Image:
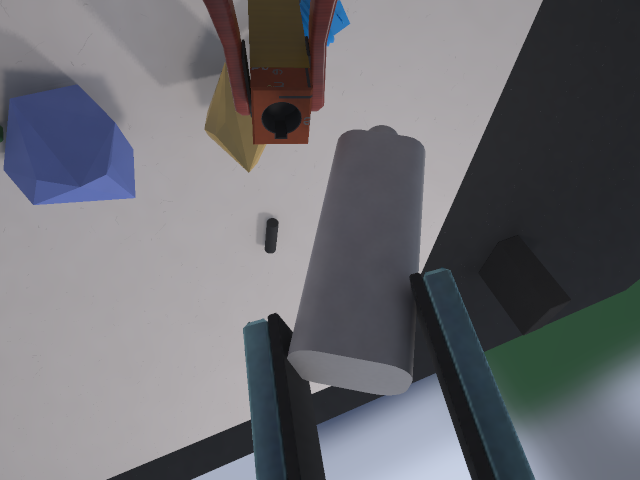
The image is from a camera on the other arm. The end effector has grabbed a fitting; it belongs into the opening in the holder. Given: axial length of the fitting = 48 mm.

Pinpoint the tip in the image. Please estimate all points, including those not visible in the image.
[382, 138]
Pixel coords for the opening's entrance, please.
[281, 118]
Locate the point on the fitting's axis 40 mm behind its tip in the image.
[355, 318]
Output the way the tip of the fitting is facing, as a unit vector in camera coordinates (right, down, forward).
[0.18, -0.79, 0.59]
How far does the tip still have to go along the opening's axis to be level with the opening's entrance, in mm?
1.1 mm
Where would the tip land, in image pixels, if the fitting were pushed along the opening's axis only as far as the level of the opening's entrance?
[381, 134]
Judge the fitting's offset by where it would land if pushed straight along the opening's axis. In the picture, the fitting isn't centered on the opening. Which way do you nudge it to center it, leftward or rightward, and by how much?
Leftward, 18.1 mm
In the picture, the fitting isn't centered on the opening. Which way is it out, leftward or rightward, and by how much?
Rightward, 18.1 mm
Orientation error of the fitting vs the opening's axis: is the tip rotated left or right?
Right
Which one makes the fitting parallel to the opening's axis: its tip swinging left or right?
Left
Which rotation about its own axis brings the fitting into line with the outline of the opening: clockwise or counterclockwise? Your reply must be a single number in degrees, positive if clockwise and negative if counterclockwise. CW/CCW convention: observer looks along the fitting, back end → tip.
2.9
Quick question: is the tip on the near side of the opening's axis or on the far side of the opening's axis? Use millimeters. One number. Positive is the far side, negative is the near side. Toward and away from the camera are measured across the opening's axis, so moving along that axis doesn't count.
8.9
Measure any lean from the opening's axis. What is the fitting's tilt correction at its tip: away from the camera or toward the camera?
The tip needs 4.2° toward the camera.
